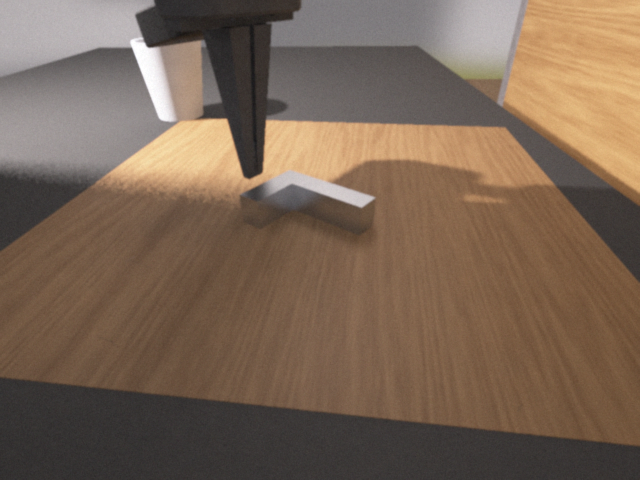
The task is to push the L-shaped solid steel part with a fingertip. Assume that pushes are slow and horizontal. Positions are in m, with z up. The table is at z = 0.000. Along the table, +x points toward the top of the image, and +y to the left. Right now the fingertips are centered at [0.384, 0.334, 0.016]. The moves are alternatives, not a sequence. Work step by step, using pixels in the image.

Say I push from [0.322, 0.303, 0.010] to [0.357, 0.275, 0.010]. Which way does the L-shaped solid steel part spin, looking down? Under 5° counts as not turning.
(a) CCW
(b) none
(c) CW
Center of mass: [305, 201]
Path: [289, 224] to [329, 199]
Looking along the push, its line passes 0.011 m right of the center of mass.
Pushing on the right turns it counterclockwise.
Answer: a

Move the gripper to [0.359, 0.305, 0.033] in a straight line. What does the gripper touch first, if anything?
Path of the gripper's tip: [253, 176] to [287, 169]
Height above the table: 0.016 m to 0.033 m
Nothing is in the way.
Answer: Nothing
